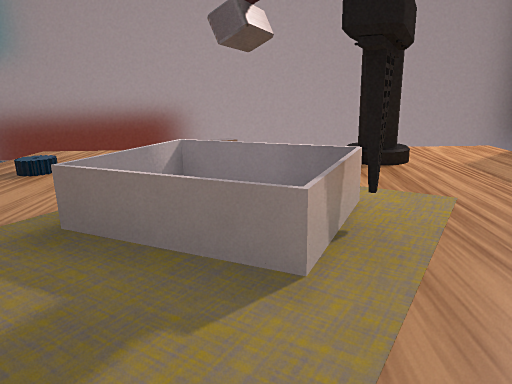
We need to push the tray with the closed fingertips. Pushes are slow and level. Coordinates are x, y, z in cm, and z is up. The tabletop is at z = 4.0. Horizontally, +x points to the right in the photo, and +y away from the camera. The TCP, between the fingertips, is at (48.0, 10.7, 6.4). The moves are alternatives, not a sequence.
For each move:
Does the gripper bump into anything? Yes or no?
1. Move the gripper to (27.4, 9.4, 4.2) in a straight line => Yes
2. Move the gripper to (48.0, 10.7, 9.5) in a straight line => No
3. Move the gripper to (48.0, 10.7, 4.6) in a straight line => No
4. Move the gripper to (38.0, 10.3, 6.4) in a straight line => Yes
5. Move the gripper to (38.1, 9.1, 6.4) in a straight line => Yes
